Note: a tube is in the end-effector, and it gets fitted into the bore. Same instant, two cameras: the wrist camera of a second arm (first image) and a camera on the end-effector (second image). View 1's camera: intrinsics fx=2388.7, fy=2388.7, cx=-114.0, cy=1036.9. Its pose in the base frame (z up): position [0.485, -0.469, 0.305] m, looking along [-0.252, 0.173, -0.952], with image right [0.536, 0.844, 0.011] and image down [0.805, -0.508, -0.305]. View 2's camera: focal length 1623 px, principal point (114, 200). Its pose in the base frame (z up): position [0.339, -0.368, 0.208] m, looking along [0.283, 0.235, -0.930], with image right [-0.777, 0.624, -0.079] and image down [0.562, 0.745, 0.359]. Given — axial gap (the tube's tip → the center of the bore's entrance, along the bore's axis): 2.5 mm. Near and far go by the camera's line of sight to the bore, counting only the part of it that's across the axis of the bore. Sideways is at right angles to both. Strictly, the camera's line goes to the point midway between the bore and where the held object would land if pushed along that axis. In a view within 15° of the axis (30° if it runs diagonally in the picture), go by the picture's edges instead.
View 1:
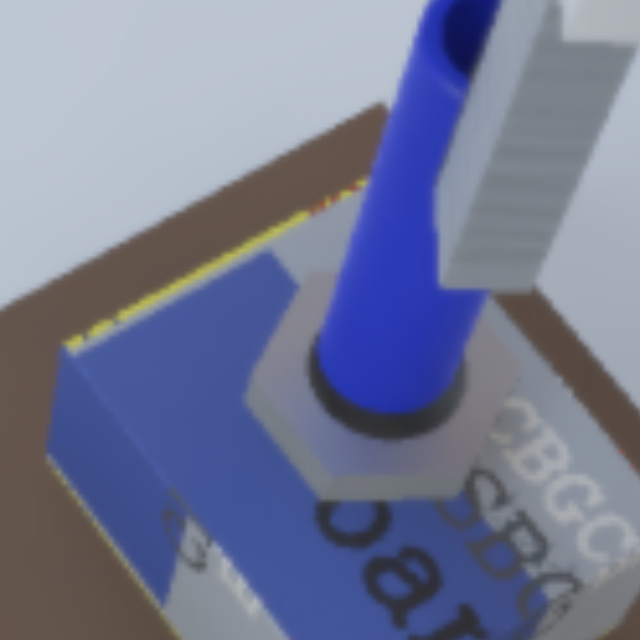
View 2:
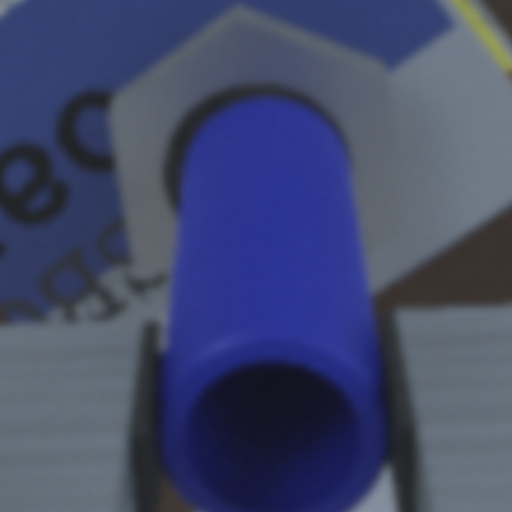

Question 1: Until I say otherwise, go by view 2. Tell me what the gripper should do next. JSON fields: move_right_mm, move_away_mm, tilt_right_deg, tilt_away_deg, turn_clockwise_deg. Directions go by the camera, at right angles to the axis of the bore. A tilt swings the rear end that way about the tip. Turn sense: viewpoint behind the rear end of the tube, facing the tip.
{"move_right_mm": -1.0, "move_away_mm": 0.4, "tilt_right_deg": 0, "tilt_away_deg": 0, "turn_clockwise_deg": 0}
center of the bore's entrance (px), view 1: (387, 370)
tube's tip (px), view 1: (388, 352)
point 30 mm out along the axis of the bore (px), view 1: (442, 221)
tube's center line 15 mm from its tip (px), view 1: (414, 279)
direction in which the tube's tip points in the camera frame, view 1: [-0.01, 0.31, 0.95]
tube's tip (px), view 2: (266, 177)
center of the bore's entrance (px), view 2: (257, 173)
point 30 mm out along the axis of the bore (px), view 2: (258, 286)
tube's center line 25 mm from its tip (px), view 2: (268, 271)
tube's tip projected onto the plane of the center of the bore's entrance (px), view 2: (266, 169)
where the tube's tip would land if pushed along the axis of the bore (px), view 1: (383, 363)

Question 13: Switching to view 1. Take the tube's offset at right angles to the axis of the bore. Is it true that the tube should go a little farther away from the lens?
No

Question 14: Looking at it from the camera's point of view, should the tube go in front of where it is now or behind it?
front
